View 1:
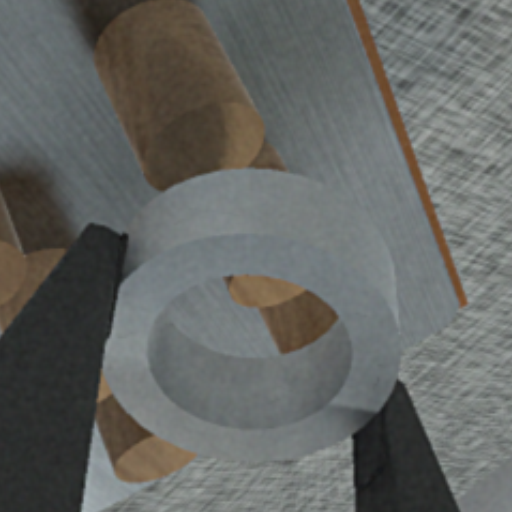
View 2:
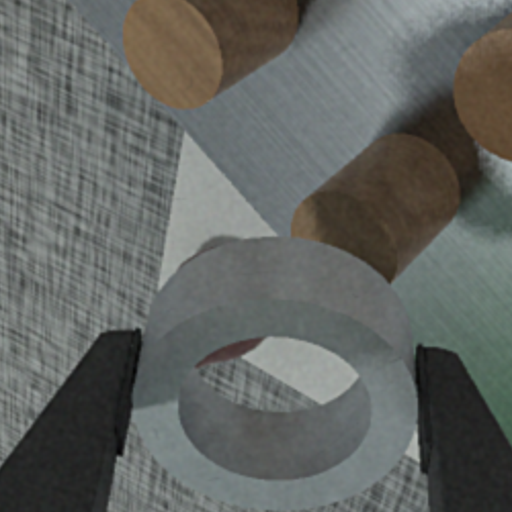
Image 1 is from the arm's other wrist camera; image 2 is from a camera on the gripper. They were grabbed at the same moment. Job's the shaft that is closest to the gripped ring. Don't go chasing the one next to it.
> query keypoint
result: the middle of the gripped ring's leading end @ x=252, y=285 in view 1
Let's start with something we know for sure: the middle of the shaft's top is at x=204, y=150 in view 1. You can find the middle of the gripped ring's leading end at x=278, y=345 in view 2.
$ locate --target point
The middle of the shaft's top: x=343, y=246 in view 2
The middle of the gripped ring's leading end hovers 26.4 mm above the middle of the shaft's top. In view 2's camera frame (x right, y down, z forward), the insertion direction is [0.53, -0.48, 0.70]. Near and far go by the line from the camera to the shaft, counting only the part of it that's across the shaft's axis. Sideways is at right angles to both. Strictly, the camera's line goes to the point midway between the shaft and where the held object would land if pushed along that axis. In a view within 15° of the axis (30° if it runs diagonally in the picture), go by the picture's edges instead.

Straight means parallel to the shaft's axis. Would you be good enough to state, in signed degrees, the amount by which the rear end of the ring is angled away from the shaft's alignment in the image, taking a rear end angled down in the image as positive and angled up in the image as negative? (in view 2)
+25.1°
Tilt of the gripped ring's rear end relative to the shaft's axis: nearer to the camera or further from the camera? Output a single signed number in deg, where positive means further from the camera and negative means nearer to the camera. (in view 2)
-15.9
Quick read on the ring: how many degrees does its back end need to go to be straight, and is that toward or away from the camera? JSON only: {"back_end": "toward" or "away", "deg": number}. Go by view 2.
{"back_end": "away", "deg": 15.9}
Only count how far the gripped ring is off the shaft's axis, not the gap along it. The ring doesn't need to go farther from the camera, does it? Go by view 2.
Yes, it does.
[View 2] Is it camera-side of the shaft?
Yes.
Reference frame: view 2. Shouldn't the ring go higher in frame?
Yes
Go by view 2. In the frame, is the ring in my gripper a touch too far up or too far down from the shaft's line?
down
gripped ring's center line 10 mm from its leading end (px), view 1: x=250, y=335
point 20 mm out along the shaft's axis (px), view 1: x=256, y=254
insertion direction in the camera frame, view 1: [-0.37, -0.75, 0.55]
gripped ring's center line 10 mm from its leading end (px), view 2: x=275, y=392
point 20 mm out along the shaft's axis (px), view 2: x=275, y=308
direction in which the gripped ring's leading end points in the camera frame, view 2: [0.05, -0.60, 0.80]
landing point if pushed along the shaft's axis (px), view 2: x=367, y=258
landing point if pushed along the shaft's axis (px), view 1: x=182, y=143
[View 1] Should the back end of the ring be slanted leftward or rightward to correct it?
It should be slanted rightward.
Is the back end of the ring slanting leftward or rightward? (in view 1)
It slants leftward.
